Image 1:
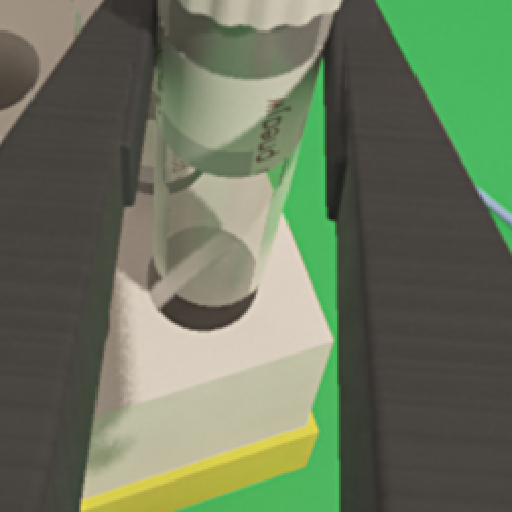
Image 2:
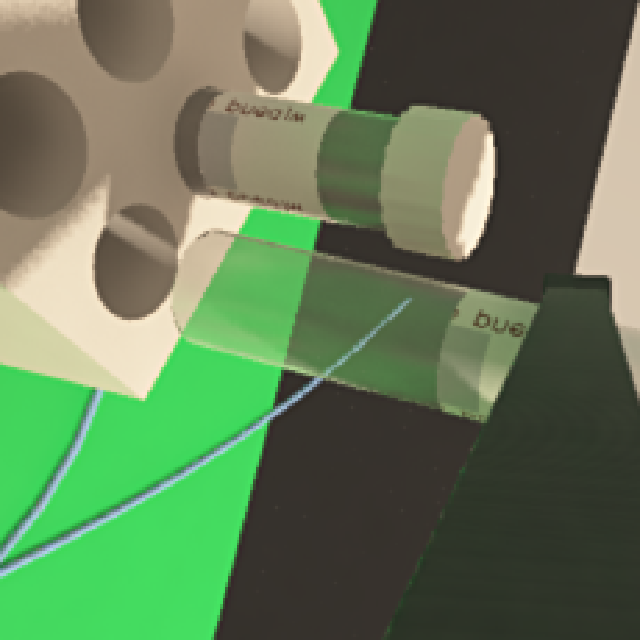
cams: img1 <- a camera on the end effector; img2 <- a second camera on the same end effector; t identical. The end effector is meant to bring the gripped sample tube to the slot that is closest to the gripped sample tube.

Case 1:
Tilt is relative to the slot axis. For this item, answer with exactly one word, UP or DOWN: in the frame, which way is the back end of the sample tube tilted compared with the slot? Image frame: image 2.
DOWN
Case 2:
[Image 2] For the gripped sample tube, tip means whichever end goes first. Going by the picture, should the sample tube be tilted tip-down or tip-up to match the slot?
tip-down
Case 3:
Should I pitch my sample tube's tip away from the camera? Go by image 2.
Yes.
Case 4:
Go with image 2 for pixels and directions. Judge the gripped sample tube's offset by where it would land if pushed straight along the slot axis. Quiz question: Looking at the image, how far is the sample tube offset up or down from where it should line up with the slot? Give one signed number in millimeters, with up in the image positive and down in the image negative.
-2.0 mm
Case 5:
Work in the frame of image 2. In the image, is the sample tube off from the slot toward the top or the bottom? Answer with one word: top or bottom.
bottom
